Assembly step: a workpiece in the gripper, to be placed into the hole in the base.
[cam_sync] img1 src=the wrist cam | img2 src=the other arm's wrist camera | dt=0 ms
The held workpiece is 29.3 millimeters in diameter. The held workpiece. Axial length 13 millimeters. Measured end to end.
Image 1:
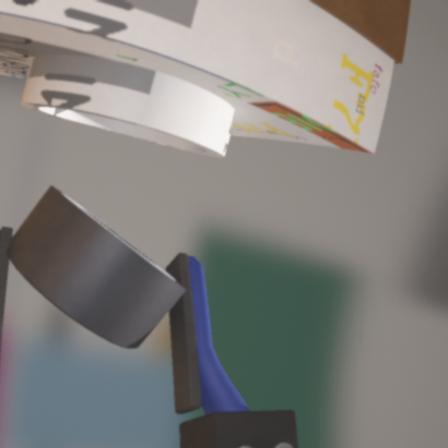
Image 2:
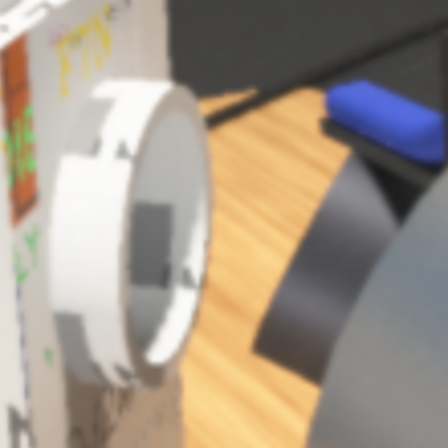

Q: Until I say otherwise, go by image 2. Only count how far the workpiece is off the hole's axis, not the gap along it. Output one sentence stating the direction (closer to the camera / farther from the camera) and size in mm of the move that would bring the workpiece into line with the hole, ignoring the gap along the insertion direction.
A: Move it 5.2 mm farther from the camera.

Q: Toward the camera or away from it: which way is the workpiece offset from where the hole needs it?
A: Toward

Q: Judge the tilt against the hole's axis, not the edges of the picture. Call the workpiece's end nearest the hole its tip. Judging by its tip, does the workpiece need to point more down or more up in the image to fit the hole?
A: down

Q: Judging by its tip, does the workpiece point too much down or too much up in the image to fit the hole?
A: up

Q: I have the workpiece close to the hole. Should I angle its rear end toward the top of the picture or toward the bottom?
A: Top

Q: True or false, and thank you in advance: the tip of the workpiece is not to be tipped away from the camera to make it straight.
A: False

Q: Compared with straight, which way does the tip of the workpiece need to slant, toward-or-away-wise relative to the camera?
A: Away from the camera

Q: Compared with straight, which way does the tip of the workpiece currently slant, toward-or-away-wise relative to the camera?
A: Toward the camera

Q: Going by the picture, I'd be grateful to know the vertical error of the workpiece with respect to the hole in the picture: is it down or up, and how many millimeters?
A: Up, 1.1 mm

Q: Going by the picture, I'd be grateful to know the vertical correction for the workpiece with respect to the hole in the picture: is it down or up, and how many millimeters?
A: Down, 1.1 mm
